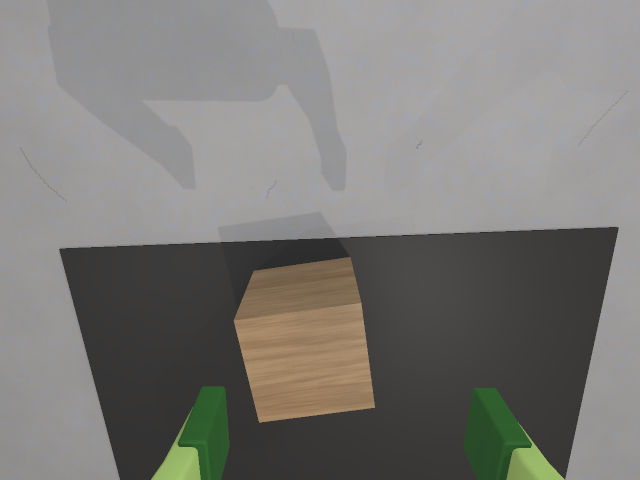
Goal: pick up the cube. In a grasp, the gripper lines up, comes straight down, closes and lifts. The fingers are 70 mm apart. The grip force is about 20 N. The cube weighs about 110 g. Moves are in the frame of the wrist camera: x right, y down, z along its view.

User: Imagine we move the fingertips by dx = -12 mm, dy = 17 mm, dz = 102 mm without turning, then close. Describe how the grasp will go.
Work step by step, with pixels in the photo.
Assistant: Open fingertips: (251, 363) and (376, 363)
Their height above the table: 27 mm
Way in: clear.
The fingers overlap it by 30 mm from their tips.
Width at the pads: 60 mm
Once gripped, the pads press on it about 5° from head-on.
Weight: about 110 g
Center of mass: (308, 332), 23 mm horizontally from the middle of where it's gripped
The pads can hold that.
Answer: It's held firmly, and lifts cleanly.

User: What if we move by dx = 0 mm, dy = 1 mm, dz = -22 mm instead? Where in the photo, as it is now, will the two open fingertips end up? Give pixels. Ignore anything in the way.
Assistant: (205, 463) and (502, 464)

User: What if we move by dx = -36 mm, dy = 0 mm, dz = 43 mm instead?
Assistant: (166, 367) and (338, 368)

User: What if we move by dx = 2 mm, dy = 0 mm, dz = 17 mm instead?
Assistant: (244, 394) and (452, 395)
